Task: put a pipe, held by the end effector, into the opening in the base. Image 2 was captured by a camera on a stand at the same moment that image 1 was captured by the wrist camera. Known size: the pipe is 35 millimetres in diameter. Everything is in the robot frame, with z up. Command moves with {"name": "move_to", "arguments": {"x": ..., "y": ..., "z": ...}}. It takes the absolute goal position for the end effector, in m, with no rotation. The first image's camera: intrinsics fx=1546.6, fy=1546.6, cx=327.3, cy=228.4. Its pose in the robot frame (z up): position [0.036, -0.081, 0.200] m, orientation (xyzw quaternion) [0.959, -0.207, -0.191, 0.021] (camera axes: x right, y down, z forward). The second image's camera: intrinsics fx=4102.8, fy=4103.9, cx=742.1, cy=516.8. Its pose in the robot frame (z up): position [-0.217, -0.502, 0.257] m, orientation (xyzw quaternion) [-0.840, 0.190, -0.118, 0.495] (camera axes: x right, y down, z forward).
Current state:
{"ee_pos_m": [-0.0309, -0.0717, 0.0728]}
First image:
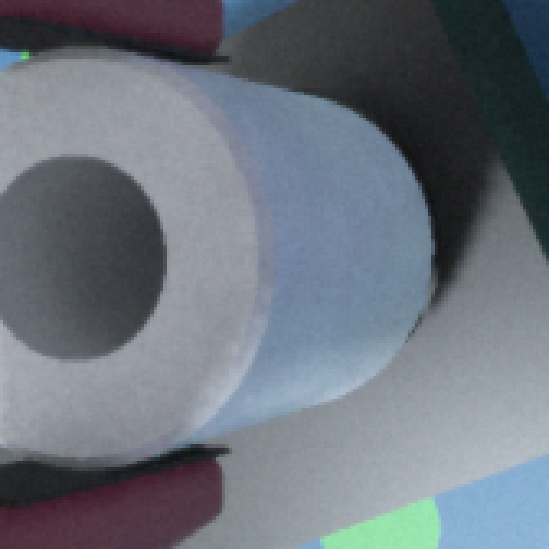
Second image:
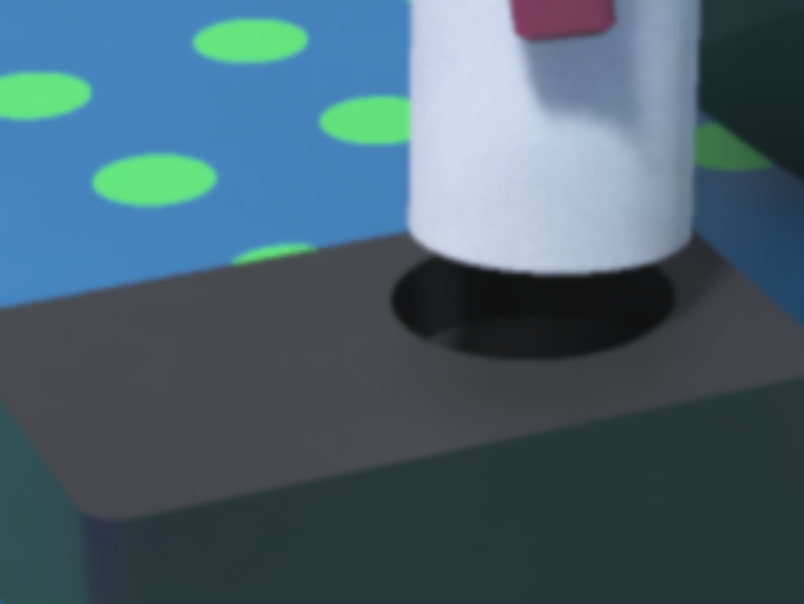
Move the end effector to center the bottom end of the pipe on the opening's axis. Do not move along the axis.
{"name": "move_to", "arguments": {"x": -0.0330, "y": -0.0709, "z": 0.0728}}

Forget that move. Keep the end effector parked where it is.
{"name": "move_to", "arguments": {"x": -0.0309, "y": -0.0717, "z": 0.0728}}
